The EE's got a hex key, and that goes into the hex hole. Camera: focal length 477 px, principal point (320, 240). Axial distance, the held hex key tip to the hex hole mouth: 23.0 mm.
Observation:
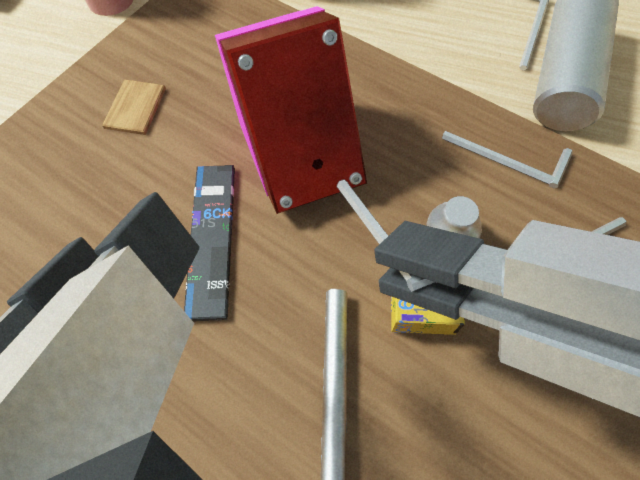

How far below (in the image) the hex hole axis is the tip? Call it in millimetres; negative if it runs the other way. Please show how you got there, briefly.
Tip at (341, 184), hex hole at (317, 164)
Gap along the axis ≈ 23.0 mm
Pushed straight in, it lands at (324, 162)
Its miss has a component of 1.3 px up in the image
Scale that way ≈ 2.15 px/mm
Offset = 1.3 / 2.15 = 0.6 mm
=> -0.6
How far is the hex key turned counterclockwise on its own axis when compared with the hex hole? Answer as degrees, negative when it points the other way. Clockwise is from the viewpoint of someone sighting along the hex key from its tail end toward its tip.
-2
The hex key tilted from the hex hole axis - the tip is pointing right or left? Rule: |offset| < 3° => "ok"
Left
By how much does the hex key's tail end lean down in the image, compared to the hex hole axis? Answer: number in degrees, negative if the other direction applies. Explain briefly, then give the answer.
Tip at (341, 184)
50 mm back along its center line: (404, 267)
If it were straight, that would be at (394, 251)
The difference has a component of 19.6 px down in the image
At about 2.63 px/mm, that's 19.6 / 2.63 = 7.5 mm
Its tail end leans asin(7.5 / 50) = 9° that way, so its tip points up in the image
=> 9
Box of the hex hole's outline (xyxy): [312, 158, 323, 169]
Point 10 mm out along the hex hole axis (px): (324, 173)
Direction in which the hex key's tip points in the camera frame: [-0.37, -0.62, 0.70]
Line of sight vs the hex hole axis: 28°
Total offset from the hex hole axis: 3.2 mm
